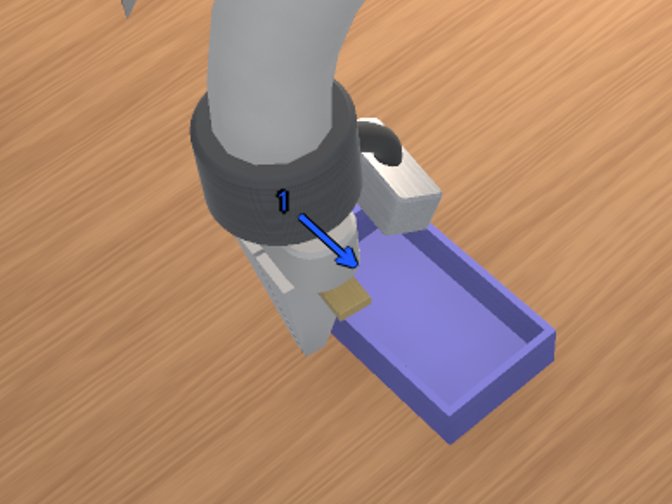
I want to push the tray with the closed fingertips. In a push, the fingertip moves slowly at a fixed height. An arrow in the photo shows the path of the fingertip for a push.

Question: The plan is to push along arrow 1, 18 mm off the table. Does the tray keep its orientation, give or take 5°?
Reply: Yes.
